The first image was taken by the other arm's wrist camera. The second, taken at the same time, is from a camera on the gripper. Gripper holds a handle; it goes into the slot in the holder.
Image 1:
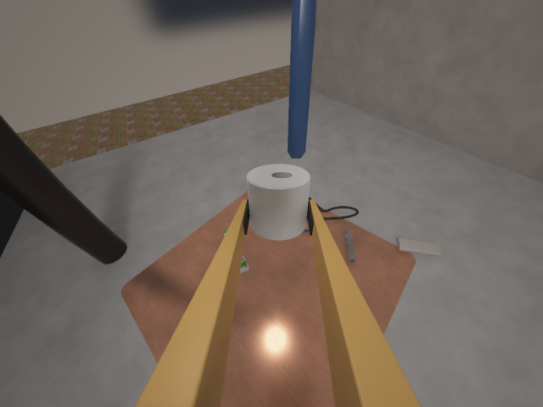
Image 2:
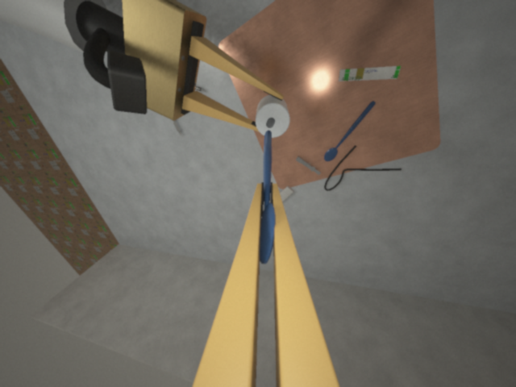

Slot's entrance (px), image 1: (281, 175)
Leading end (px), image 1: (296, 157)
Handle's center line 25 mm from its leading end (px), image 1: (298, 113)
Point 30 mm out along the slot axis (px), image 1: (282, 125)
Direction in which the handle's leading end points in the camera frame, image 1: [0.01, 0.86, 0.51]
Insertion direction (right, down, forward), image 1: [0.01, 0.86, 0.51]
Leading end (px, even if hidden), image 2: (268, 133)
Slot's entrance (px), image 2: (270, 122)
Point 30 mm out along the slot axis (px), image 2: (270, 133)
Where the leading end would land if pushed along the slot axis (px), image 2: (268, 129)
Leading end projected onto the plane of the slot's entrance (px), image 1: (295, 174)
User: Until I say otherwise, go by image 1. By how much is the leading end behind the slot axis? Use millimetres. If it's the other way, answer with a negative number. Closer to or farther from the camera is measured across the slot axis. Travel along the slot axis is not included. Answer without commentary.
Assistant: 1.1
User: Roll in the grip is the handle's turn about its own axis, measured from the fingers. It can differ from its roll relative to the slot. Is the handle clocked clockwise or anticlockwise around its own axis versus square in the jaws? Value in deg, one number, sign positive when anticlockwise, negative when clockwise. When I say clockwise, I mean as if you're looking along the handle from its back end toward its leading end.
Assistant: -19
